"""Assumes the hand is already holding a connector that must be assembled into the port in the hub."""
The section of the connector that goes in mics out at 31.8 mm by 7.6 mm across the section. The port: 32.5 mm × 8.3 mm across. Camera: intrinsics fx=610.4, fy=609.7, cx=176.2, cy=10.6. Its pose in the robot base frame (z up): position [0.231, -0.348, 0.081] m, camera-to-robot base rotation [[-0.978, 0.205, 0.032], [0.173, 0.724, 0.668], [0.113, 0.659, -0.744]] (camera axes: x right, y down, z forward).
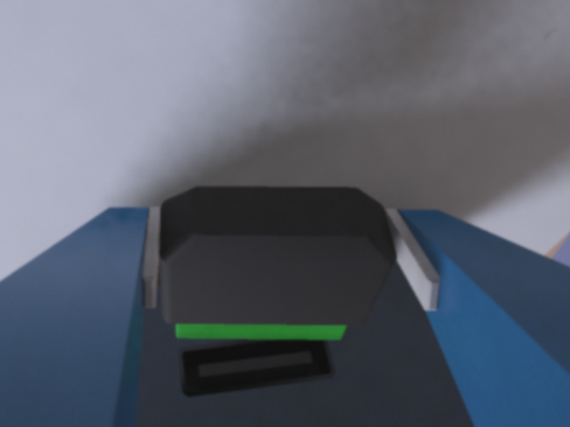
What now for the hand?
Turn the connector 7° counterclockwise, as seen from its tail end. Move the connector 0.2 cm right and 0.1 cm farther from the camera. Then guide it straight in.
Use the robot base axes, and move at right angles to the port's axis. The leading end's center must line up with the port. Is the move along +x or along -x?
-x
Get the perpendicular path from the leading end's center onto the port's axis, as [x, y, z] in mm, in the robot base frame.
[-1.8, 0.3, 0.0]
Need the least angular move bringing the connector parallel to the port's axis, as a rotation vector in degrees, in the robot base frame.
[0, 0, 0]
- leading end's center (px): [257, 318]
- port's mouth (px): [255, 362]
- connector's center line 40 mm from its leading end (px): [278, 210]
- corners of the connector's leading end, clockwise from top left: [176, 298], [334, 299], [341, 340], [176, 338]
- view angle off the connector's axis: 23°
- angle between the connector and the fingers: 61°
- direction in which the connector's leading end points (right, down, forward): [0.00, 0.75, 0.66]
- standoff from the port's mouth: 2.4 cm
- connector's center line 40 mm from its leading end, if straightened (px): [278, 210]
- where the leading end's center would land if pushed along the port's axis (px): [248, 363]
